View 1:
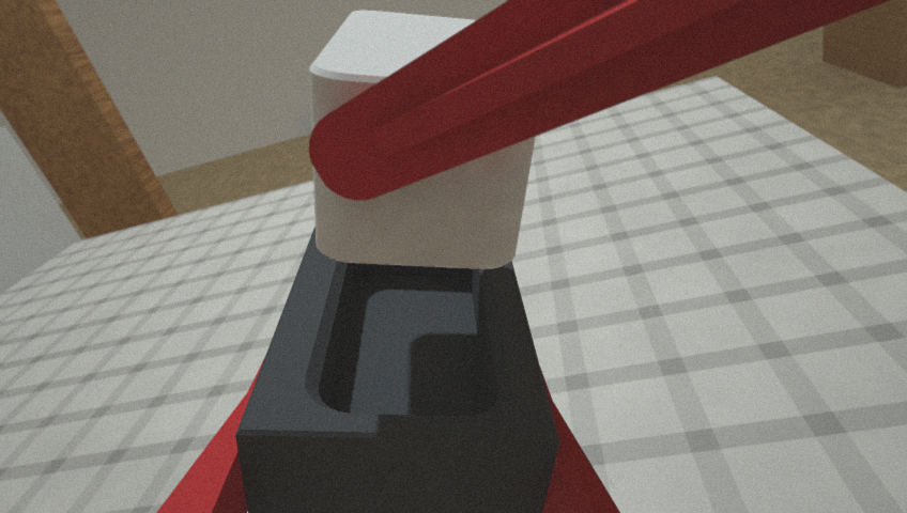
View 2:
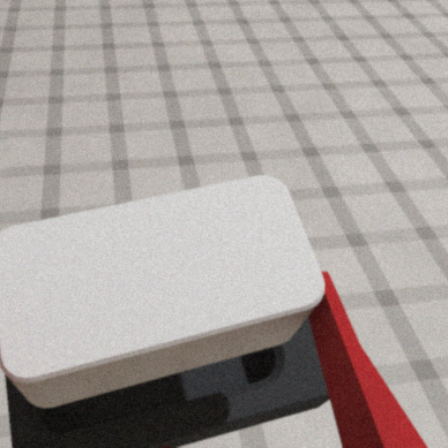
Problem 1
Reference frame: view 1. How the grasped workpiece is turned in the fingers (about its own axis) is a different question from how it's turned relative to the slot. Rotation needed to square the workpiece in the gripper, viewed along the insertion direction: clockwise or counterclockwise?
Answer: Clockwise
